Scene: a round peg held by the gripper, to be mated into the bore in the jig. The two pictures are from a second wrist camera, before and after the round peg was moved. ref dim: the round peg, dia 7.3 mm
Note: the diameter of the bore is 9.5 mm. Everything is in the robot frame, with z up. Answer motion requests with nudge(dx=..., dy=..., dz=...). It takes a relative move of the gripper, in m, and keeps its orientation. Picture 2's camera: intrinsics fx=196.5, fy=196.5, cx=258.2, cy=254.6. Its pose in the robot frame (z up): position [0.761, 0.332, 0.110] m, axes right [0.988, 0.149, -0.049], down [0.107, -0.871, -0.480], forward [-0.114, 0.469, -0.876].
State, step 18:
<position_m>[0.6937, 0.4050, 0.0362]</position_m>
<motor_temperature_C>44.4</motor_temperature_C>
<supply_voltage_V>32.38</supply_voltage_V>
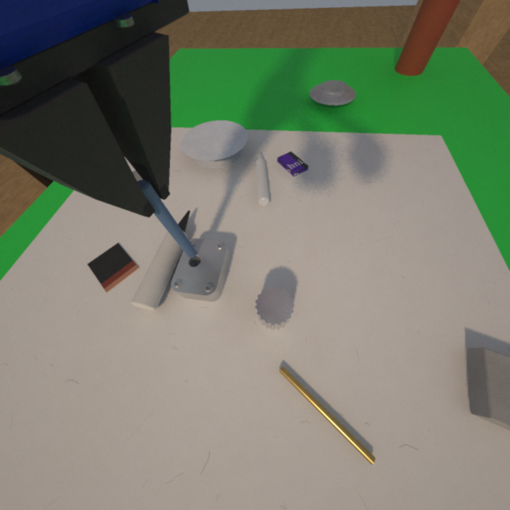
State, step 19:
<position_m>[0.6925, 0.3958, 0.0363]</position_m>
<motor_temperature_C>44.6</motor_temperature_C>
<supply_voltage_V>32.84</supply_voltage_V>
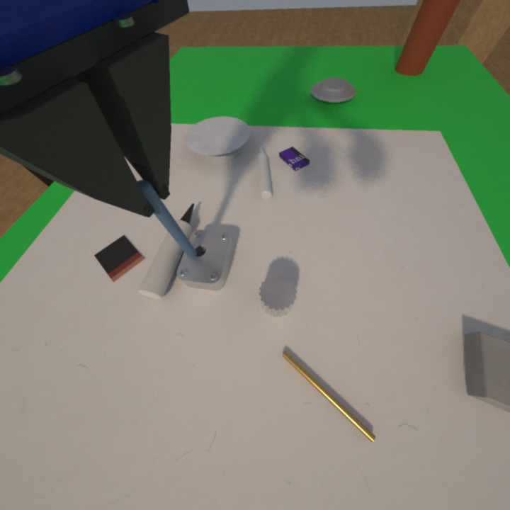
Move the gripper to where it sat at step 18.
nudge(dx=0.0012, dy=0.0092, dz=-0.0001)
